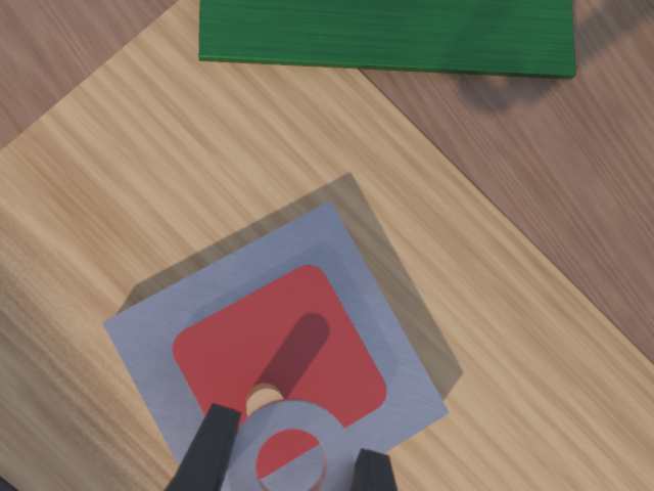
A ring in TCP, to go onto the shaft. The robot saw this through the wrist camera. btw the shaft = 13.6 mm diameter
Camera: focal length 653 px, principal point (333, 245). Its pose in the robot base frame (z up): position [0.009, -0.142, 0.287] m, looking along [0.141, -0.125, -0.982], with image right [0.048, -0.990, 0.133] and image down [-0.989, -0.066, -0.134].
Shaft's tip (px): (266, 408)
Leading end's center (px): (289, 460)
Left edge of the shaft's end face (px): (246, 408)
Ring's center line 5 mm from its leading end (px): (291, 464)
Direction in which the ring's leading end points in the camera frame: [-0.13, 0.13, 0.98]
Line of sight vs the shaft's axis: 6.5 degrees
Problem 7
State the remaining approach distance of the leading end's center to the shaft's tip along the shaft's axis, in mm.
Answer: Can't tell exactly when looking along the axis: roughly 74 to 98 mm. A look from the side would settle it.
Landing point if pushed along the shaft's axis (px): (274, 417)
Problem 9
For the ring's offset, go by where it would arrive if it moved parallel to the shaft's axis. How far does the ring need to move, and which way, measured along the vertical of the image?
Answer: 3 mm toward the top
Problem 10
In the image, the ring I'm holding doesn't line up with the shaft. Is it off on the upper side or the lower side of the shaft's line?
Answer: lower
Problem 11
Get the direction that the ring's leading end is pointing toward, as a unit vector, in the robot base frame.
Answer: [0.00, 0.00, -1.00]
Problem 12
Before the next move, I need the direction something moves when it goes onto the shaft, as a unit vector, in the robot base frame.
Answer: [0.00, 0.00, -1.00]
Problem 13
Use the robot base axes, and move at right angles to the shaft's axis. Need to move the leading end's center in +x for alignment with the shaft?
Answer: Yes
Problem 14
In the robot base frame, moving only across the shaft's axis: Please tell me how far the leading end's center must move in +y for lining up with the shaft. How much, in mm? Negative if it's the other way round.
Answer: 3
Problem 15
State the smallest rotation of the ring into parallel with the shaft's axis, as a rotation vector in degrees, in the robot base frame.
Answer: [0, 0, 0]
